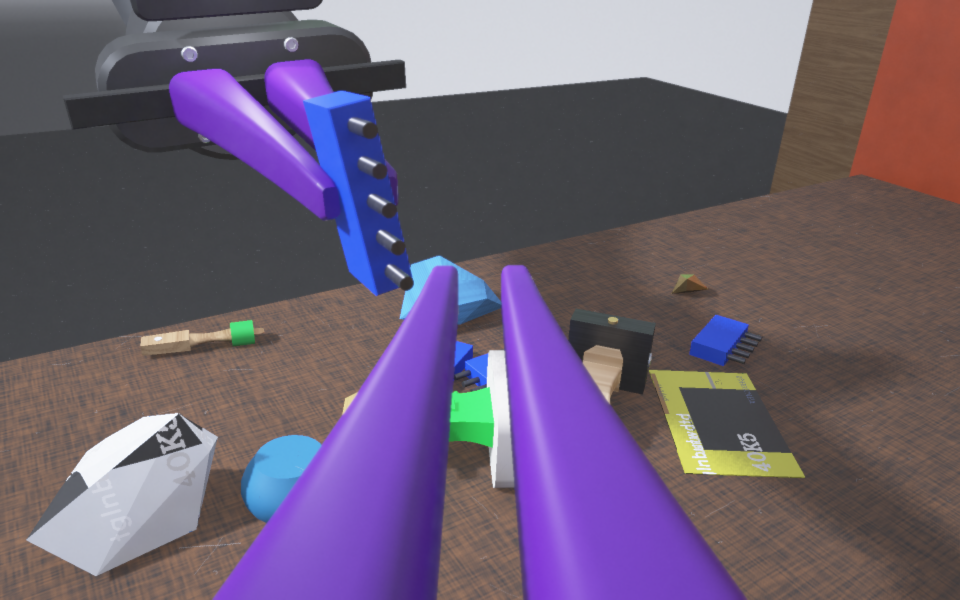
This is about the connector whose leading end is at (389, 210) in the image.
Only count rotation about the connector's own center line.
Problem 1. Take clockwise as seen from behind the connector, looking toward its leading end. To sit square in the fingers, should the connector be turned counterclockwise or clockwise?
counterclockwise
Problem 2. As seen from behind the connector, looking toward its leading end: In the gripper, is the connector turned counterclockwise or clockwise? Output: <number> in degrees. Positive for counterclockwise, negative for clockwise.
-7
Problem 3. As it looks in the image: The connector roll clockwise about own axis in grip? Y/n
no
